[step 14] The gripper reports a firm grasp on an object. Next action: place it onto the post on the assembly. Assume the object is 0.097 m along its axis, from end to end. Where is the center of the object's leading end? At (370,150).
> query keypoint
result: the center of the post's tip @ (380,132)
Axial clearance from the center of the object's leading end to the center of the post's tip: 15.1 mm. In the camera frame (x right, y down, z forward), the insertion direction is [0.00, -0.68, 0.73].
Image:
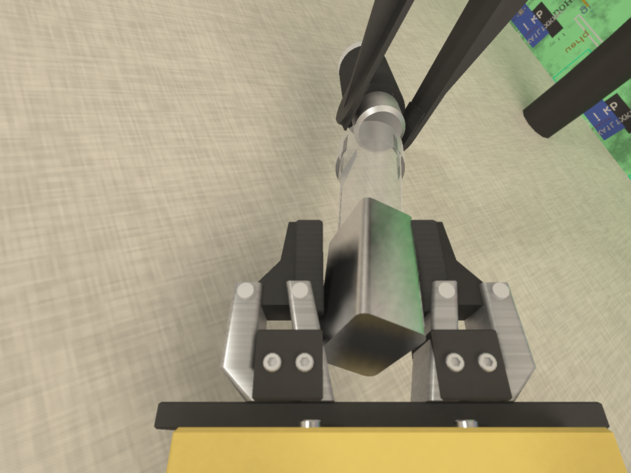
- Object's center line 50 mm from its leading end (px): (368,224)
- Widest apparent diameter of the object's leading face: 65 px
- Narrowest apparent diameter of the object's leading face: 56 px
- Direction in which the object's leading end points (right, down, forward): [0.12, -0.69, 0.72]
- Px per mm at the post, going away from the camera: 1.9
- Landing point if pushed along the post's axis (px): (366,134)
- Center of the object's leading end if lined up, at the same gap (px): (384,148)
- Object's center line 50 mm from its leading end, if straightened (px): (386,224)

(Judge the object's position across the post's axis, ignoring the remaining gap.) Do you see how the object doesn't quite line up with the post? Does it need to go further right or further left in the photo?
It needs to go further right.

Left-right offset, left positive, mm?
6.4 mm
